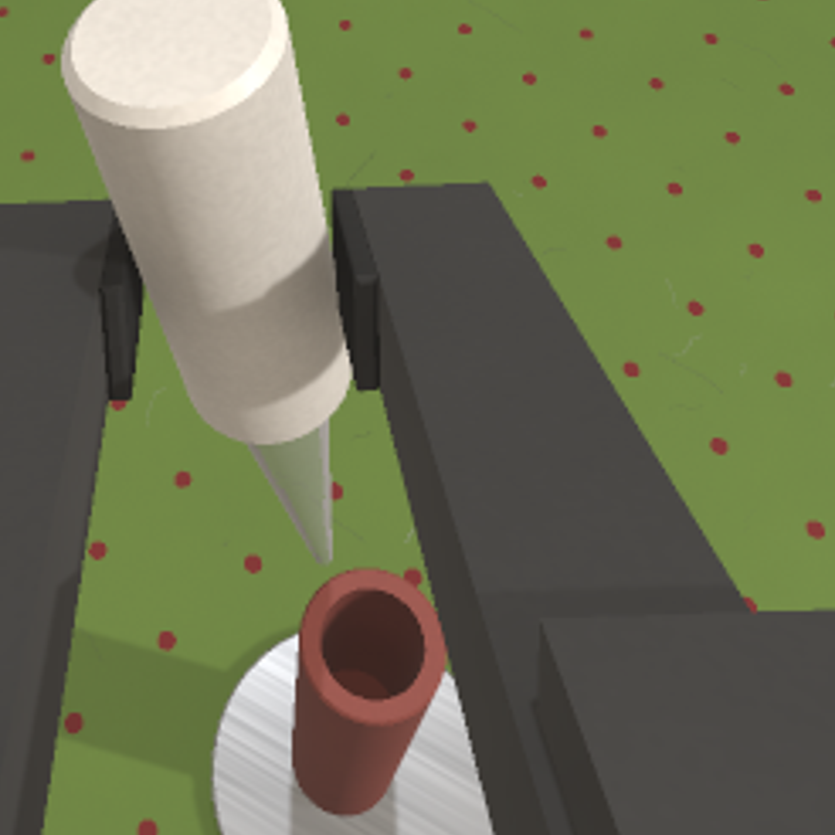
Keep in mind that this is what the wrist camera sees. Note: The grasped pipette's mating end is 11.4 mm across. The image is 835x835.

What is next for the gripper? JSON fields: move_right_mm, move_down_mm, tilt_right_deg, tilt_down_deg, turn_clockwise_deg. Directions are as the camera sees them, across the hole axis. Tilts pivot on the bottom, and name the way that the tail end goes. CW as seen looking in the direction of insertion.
{"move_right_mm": 5.6, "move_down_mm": 9.1, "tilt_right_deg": 8, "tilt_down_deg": 6, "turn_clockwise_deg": 0}

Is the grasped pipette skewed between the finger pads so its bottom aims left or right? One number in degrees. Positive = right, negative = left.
8.0
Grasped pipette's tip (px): (323, 555)
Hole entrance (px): (372, 643)
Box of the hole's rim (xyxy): [320, 588, 425, 700]
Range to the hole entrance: 16.8 cm
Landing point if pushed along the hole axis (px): (322, 567)
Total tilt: 10.0 degrees
